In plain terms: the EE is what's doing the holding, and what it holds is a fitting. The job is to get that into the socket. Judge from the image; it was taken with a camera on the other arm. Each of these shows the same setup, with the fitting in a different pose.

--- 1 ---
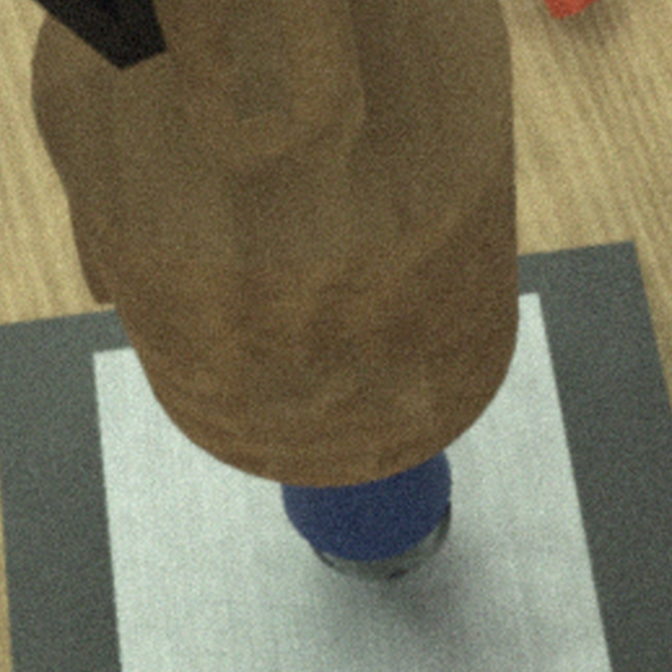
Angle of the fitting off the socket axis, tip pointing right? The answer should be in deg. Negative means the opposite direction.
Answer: 1
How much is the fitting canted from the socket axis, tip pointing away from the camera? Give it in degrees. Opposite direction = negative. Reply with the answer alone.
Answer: 0
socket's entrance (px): (376, 512)

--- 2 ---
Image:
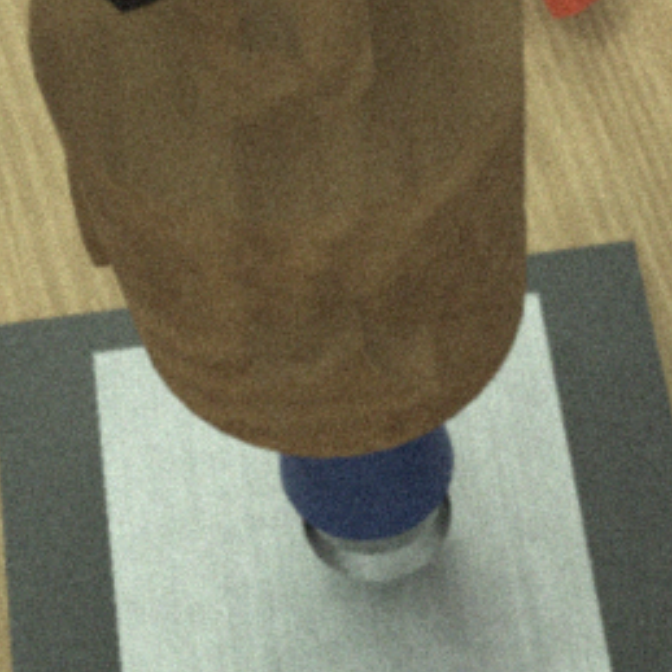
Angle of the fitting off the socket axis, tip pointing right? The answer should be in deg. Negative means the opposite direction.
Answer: 0
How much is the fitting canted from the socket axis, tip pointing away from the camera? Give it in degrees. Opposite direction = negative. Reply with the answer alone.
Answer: 0
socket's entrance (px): (376, 512)

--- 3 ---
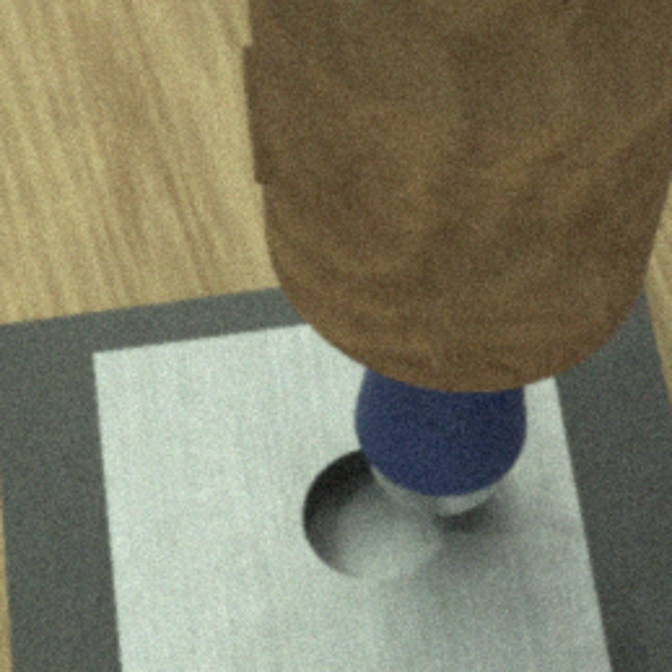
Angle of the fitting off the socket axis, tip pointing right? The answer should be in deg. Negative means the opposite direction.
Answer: -6
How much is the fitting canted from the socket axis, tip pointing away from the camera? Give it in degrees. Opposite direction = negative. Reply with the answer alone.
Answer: -1
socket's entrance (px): (376, 512)

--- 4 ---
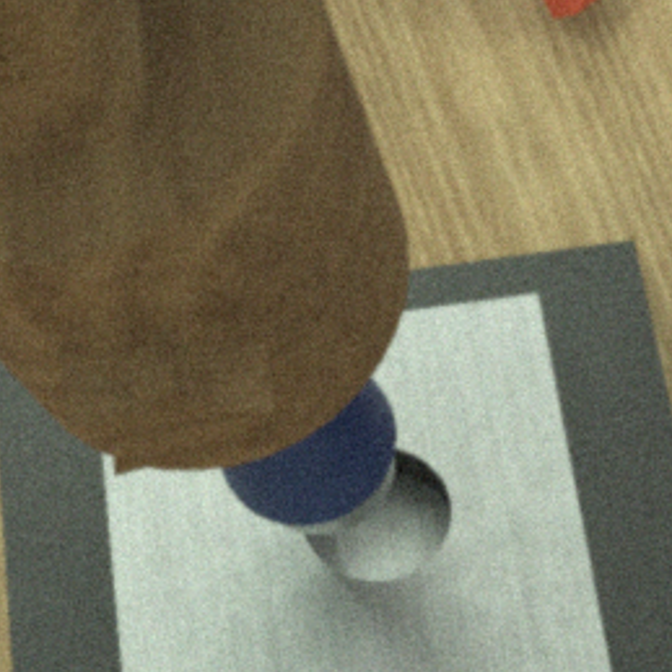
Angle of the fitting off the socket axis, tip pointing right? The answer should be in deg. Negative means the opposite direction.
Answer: 8
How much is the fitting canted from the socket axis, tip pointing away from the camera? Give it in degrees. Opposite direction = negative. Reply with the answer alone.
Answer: 3
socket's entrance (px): (376, 512)

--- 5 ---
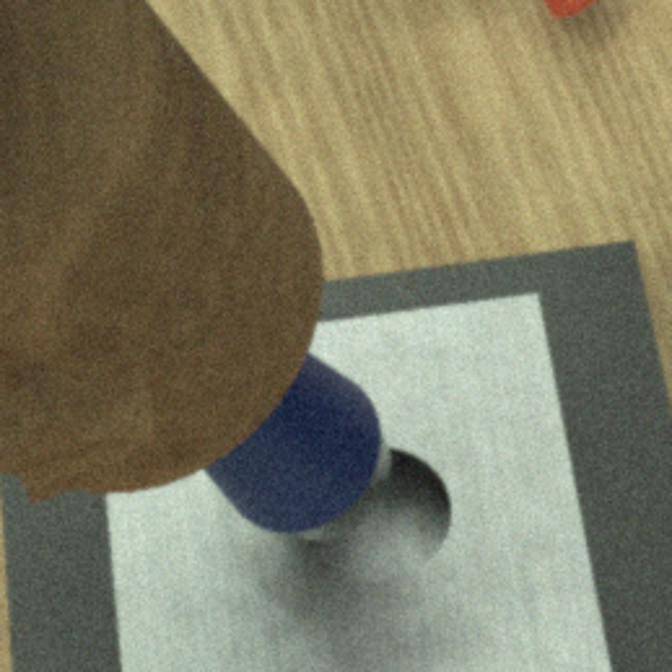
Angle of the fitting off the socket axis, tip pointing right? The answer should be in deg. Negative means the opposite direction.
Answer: 18
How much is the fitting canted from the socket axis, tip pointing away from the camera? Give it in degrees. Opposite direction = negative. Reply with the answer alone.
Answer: 2
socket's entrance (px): (376, 512)
